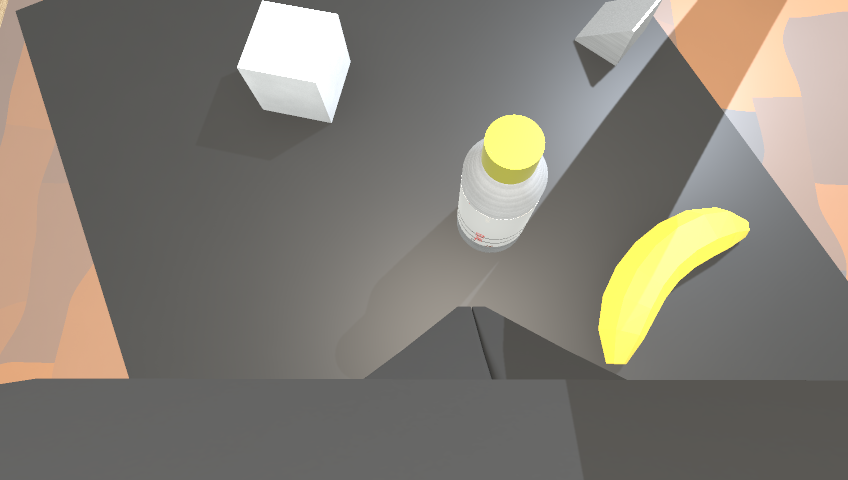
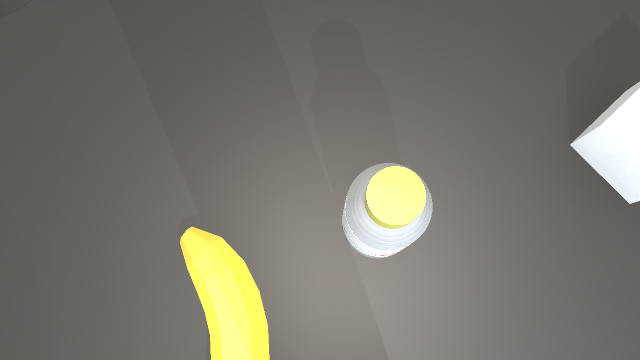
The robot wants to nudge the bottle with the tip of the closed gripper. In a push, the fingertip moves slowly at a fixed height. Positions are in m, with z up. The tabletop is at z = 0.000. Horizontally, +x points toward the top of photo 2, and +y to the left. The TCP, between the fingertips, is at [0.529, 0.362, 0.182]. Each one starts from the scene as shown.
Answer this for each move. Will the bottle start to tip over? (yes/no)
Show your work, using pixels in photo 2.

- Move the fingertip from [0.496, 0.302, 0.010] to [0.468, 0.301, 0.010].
Center of mass: [384, 212]
Path: [373, 155] to [376, 199]
The push is 0.010 m up, and the edge of the base is 0.022 m past the center of mass.
Tipping takes table friction over about 2.2, and most tables have less.
Answer: no

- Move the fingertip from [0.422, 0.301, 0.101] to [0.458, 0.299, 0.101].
Center of mass: [384, 212]
Path: [390, 266] to [393, 193]
The push is 0.101 m up, and the edge of the base is 0.022 m past the center of mass.
Tipping takes table friction over about 0.2, and most tables have more.
Answer: yes
